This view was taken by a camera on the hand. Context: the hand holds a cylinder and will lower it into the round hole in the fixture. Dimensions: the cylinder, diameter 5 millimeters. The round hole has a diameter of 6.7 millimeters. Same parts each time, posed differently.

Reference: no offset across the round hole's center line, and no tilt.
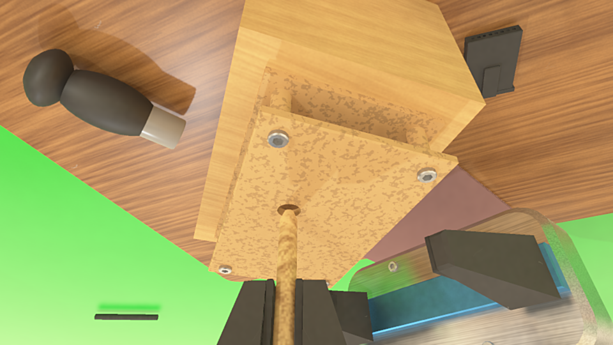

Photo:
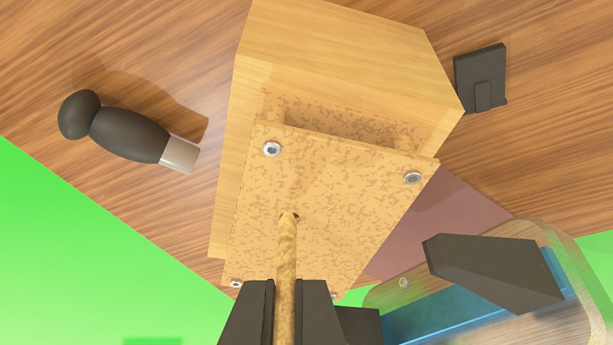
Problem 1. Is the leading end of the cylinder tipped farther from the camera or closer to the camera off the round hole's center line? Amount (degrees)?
3 deg closer
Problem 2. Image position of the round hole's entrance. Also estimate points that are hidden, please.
[289, 219]
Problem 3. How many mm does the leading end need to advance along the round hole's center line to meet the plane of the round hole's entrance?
3.7 mm
